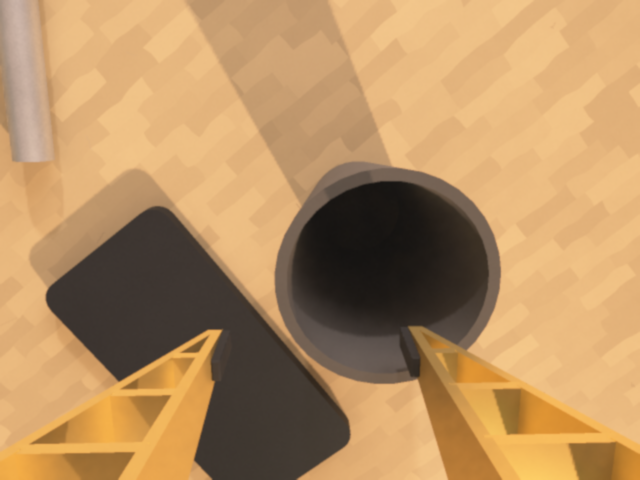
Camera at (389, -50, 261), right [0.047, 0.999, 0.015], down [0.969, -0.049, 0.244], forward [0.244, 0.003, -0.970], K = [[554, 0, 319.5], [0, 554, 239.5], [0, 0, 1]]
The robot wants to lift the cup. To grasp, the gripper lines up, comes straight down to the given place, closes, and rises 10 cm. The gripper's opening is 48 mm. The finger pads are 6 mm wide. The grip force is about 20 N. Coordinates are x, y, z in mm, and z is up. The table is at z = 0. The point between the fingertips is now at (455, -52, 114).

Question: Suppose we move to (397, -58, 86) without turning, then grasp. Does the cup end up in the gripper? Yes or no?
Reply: No
